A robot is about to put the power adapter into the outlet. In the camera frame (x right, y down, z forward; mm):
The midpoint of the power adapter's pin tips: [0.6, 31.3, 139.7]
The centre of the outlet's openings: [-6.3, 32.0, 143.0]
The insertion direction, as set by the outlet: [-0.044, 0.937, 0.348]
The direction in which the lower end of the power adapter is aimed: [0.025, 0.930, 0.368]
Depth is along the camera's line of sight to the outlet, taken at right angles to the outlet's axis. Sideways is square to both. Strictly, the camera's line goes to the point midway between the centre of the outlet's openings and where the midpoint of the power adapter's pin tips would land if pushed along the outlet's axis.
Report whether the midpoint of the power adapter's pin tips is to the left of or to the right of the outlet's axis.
right
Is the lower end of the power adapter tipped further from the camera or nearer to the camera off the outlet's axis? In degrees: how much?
further, 1°
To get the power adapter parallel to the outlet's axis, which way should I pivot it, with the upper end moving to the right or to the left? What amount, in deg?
right, 4°
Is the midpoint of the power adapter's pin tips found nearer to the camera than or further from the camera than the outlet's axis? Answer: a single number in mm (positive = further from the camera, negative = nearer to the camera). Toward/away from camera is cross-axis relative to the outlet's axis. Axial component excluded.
-2.8
